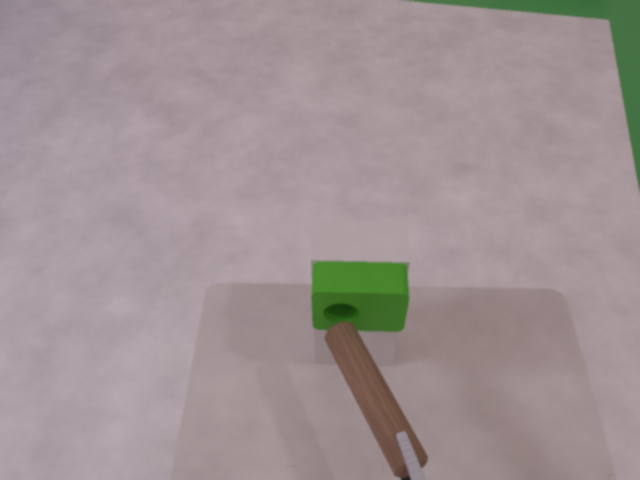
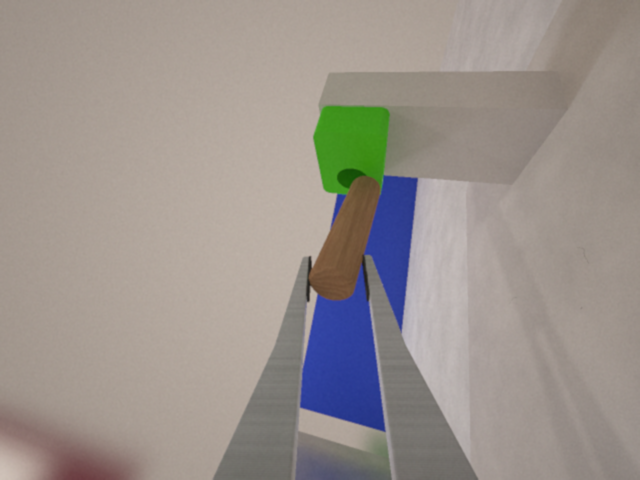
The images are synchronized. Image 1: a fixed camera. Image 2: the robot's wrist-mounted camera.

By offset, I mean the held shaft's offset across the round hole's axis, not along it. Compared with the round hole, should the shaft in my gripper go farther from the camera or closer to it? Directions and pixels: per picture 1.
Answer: It should go closer to the camera.

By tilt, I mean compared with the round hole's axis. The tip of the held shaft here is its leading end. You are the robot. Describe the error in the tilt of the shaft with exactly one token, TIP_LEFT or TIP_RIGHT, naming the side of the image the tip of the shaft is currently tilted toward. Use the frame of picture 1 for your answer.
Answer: TIP_LEFT

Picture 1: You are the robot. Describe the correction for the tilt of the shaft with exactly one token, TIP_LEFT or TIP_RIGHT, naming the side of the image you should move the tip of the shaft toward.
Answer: TIP_RIGHT

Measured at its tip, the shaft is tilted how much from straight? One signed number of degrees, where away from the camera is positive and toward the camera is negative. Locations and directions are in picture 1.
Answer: +2°

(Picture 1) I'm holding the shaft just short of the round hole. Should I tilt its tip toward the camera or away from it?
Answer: Toward the camera.

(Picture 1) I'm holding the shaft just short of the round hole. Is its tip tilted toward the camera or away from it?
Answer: Away from the camera.

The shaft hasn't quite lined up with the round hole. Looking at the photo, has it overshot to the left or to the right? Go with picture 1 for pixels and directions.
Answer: It has overshot to the left.

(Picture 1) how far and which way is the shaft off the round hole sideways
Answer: 2 mm left

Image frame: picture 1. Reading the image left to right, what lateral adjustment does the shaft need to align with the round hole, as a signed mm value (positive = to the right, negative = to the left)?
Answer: +2 mm
